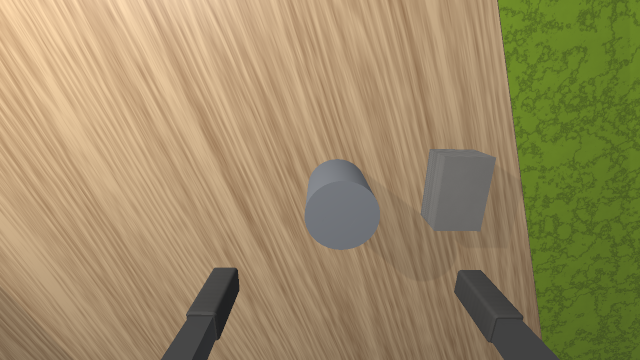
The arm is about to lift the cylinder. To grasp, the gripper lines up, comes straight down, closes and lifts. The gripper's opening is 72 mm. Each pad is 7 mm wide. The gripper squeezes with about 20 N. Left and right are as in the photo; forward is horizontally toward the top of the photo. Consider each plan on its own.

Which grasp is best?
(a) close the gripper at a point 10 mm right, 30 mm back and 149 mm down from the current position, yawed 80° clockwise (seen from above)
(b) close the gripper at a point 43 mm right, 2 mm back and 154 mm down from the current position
(a)

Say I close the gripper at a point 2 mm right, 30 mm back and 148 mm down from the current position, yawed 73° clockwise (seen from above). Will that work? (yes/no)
yes

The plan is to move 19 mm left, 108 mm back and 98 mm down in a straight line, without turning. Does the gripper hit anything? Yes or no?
No

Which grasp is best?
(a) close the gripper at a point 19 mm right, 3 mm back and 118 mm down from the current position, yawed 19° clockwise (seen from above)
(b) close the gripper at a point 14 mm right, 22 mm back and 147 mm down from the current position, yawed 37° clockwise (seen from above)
(b)

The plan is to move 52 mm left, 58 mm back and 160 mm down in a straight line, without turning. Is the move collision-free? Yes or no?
No

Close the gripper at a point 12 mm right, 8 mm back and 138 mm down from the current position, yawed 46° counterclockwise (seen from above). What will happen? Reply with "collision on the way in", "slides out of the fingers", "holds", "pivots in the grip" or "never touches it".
collision on the way in

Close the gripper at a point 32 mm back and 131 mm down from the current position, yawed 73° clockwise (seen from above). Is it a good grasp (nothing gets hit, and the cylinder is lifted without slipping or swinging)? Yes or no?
Yes

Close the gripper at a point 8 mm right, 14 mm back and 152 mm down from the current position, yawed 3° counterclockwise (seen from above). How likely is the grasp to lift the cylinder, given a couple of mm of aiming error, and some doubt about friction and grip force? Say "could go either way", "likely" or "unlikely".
could go either way

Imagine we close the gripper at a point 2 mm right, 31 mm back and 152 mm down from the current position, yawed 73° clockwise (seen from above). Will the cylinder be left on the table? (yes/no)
no

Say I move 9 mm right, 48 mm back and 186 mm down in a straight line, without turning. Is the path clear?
No.
